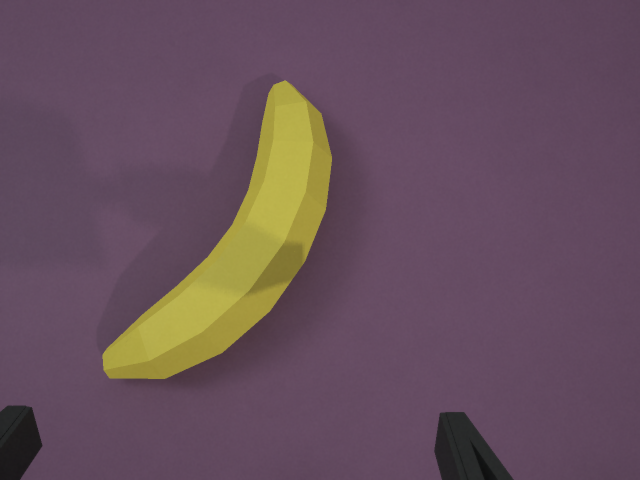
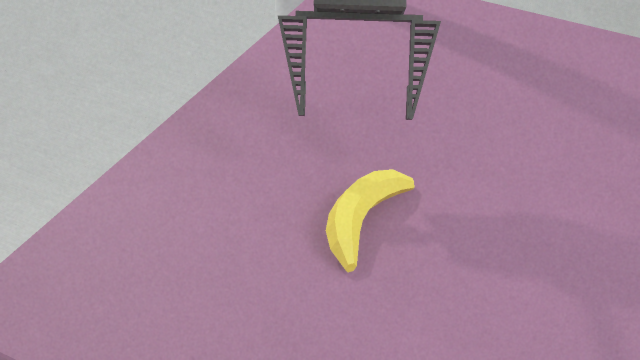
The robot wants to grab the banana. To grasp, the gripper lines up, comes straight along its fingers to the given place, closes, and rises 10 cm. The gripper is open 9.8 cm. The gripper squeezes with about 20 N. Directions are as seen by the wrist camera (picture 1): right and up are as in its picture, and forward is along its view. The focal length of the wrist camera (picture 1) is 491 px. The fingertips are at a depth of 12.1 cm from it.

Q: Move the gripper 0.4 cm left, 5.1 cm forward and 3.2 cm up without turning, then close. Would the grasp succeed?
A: No.
